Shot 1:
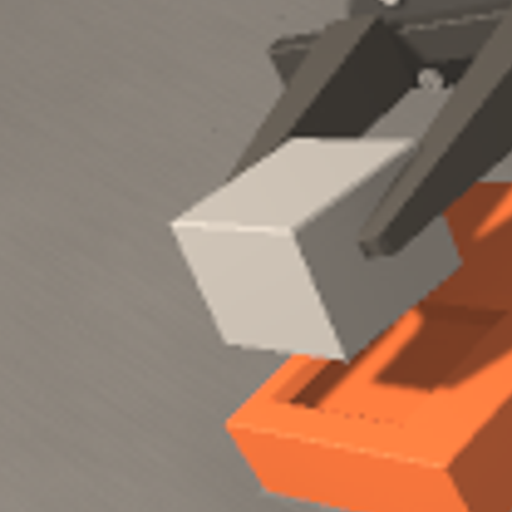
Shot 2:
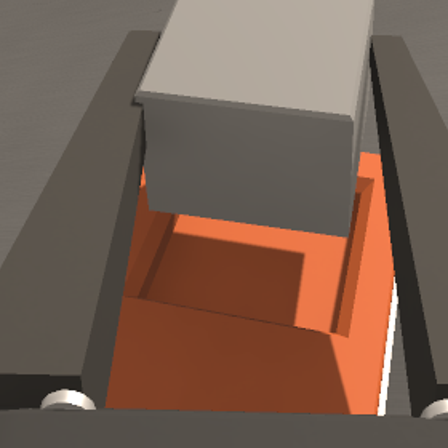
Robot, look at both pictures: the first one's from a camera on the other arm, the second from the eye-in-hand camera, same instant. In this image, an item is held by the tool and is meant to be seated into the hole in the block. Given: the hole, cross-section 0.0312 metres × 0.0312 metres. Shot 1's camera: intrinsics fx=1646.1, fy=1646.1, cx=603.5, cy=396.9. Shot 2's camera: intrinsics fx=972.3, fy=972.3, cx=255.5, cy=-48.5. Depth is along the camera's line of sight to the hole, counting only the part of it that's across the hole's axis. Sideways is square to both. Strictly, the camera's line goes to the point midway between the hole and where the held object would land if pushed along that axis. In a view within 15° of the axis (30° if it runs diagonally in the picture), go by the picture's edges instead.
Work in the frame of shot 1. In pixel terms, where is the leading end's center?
(345, 307)
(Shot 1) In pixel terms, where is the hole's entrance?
(394, 348)
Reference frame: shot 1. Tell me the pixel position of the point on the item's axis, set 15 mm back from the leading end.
(313, 231)
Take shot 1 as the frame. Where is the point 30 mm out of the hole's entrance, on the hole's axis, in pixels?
(320, 211)
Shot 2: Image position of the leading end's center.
(265, 152)
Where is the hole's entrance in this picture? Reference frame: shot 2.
(256, 232)
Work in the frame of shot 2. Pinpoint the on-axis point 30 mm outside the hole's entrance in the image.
(259, 85)
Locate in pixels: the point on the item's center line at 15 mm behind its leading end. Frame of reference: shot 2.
(264, 84)
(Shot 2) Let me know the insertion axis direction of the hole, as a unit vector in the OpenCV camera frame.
[-0.01, 0.88, 0.48]
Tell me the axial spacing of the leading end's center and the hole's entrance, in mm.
13.2
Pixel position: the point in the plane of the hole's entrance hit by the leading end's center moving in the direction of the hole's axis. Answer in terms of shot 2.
(264, 213)
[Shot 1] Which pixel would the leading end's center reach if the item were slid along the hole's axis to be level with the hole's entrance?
(377, 365)
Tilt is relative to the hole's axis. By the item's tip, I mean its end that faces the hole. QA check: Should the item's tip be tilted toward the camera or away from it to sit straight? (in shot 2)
The tip should be tilted 5.9° toward the camera.
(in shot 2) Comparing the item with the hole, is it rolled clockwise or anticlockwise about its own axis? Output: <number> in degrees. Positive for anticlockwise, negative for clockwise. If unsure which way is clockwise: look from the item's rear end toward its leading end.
1.3
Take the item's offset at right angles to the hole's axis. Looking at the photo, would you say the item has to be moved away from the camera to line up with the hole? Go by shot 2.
No
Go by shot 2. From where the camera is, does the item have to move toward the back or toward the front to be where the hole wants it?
front
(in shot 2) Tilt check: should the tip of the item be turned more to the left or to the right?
left
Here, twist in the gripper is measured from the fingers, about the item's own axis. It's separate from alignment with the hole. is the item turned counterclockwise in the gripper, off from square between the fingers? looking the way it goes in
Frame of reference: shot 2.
no
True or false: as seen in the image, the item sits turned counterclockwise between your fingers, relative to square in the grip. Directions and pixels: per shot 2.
False
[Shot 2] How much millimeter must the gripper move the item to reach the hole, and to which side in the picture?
1.2 mm to the left
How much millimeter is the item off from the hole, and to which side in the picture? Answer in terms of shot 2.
1.2 mm to the right
